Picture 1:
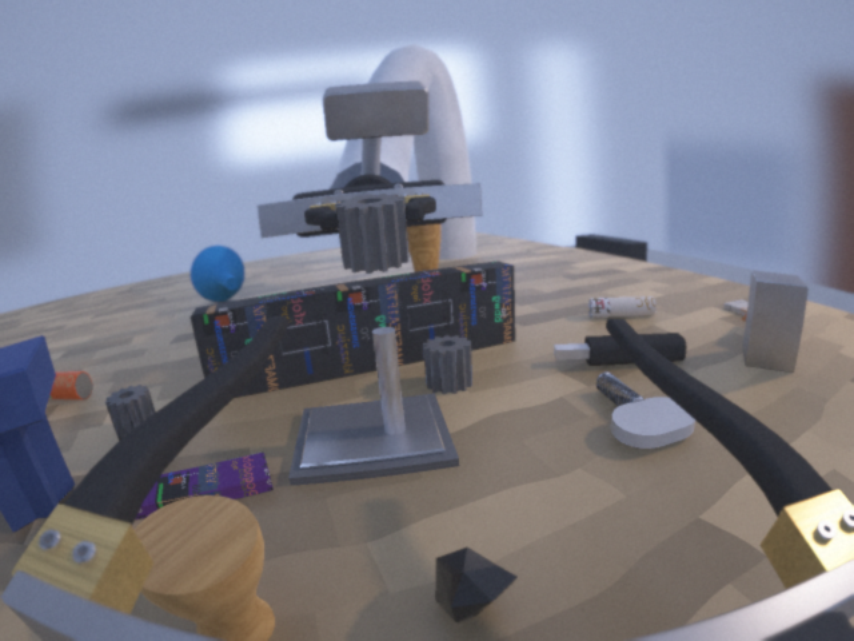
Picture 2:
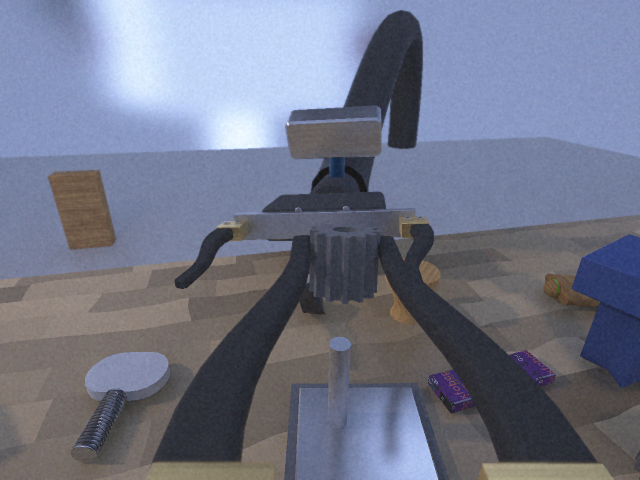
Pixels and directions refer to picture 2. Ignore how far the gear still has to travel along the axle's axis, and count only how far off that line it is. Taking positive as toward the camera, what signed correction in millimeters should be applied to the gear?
-1.5 mm
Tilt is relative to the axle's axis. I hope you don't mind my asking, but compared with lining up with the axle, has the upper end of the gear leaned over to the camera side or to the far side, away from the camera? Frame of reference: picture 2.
Far side
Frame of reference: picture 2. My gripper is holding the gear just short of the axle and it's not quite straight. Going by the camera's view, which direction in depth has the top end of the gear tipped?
Away from the camera
